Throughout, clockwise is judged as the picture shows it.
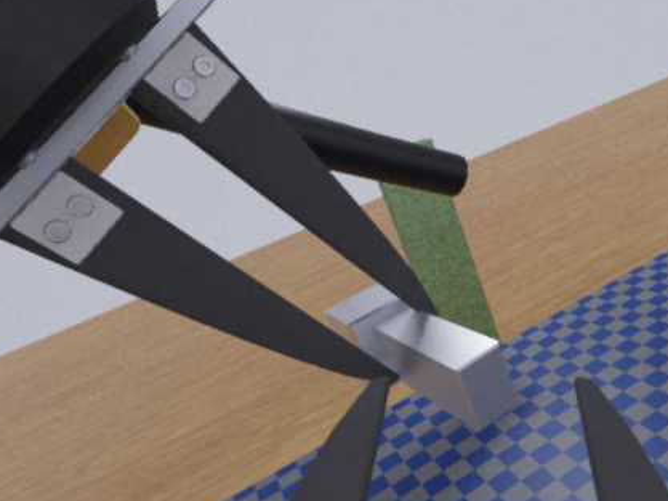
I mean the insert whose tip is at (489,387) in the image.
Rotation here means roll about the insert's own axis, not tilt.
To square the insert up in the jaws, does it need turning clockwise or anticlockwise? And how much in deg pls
anticlockwise, 29°
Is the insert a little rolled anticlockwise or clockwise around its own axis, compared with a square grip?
clockwise
